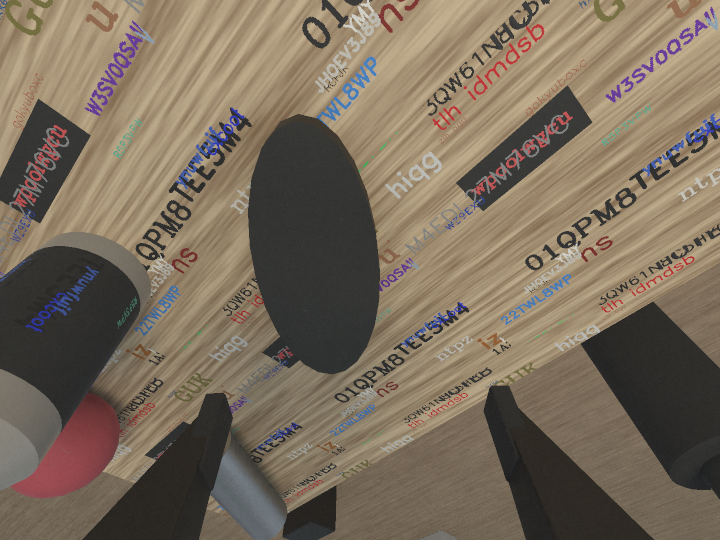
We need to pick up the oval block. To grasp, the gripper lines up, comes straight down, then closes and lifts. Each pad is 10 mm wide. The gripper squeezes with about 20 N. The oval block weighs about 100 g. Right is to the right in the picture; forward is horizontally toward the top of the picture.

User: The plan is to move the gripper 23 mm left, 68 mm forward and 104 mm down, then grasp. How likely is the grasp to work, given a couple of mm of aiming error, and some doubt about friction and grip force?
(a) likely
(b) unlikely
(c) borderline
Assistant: b

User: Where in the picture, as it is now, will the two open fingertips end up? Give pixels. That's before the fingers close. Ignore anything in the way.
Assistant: (205, 103) and (392, 100)

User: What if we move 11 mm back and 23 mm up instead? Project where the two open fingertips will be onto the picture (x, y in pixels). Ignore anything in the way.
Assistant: (217, 499) and (501, 490)

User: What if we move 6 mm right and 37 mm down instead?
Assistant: (269, 325) and (475, 320)

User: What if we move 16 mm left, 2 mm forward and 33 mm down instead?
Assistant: (208, 330) and (421, 324)

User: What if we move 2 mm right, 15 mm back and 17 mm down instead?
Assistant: (253, 391) and (469, 385)

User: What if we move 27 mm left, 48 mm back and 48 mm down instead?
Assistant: (216, 384) and (383, 379)

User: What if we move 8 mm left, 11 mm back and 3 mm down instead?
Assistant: (214, 418) and (454, 412)
